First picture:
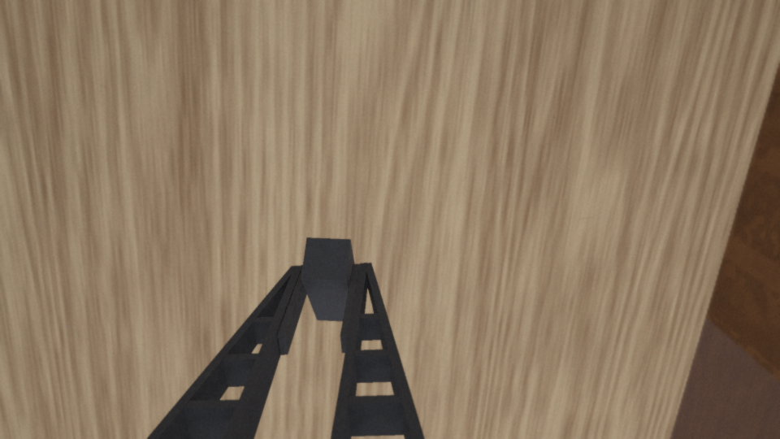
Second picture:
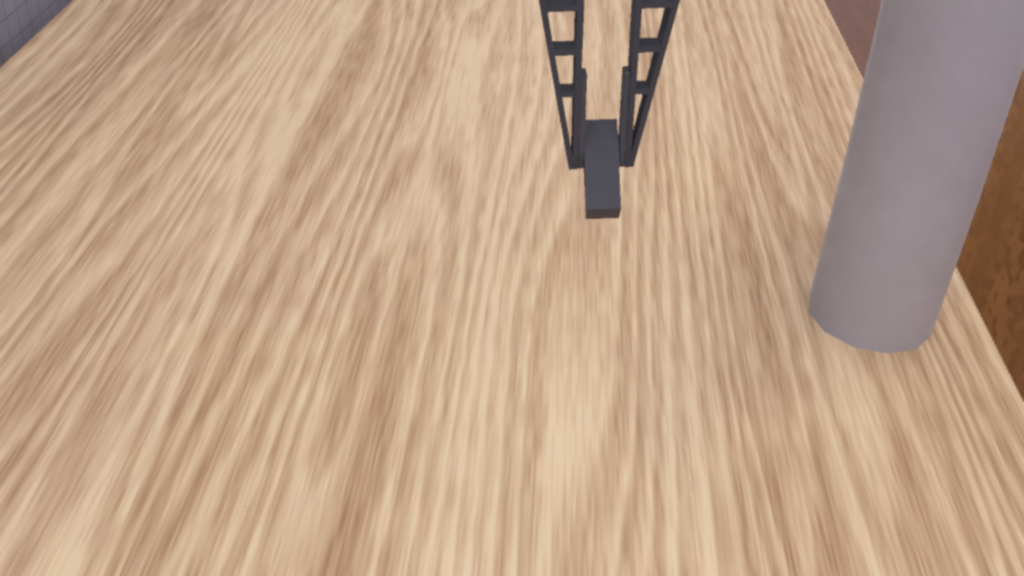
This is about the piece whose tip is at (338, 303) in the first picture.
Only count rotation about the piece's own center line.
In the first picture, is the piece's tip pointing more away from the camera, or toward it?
Away
